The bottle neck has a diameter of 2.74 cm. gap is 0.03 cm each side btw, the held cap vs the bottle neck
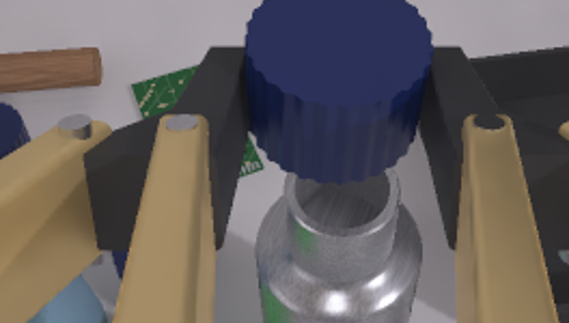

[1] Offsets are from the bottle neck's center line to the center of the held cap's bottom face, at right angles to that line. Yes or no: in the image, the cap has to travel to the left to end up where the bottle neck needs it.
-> No
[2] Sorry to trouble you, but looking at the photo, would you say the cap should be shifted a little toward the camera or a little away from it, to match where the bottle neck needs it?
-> away
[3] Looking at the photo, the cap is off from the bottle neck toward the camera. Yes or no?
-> Yes
